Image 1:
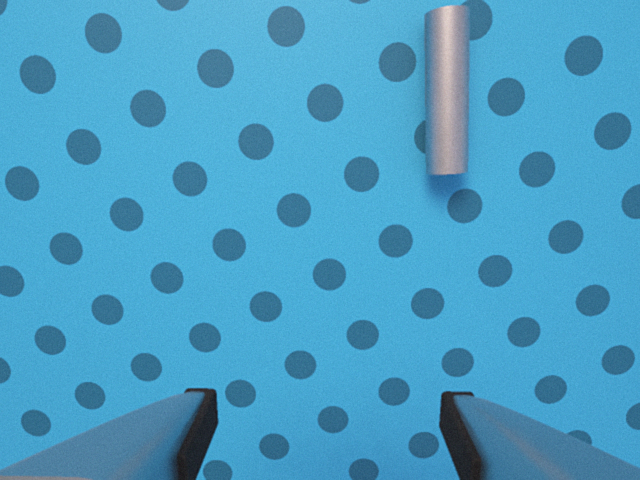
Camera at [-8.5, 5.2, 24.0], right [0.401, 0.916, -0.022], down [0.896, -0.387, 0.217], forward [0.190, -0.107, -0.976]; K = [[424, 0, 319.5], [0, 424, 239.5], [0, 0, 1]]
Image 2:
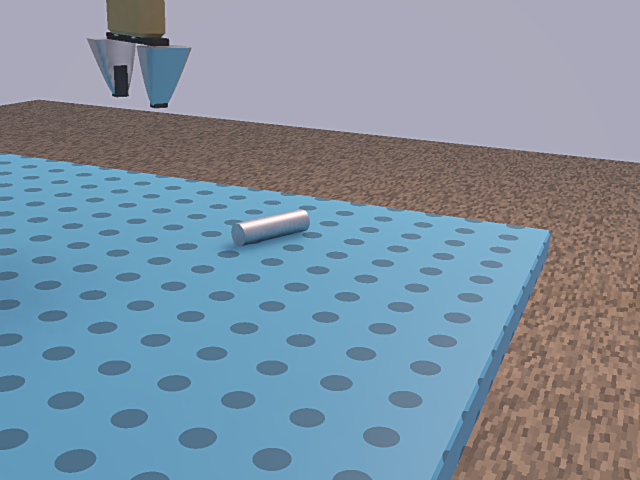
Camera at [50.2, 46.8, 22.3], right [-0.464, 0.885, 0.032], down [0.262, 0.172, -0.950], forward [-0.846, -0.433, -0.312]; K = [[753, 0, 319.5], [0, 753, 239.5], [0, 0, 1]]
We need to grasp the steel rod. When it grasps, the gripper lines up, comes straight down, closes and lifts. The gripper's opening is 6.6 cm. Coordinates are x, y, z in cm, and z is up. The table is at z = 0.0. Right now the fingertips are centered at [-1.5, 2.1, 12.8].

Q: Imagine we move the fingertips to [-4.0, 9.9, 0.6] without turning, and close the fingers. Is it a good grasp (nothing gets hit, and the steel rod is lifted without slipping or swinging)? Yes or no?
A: No
